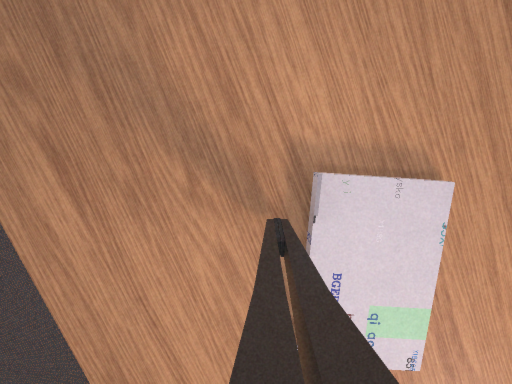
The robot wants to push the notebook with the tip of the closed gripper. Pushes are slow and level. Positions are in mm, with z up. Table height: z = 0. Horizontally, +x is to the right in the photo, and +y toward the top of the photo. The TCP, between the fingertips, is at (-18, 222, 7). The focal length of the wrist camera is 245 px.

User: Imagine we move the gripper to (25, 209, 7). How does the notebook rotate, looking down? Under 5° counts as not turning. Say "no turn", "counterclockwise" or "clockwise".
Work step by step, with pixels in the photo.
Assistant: The push goes from (276, 224) to (344, 245).
In the photo, it goes mostly right.
The center of mass is at (368, 274).
The push's line passes above the center of mass.
Pushing right, above the center of mass, turns it clockwise.
Answer: clockwise
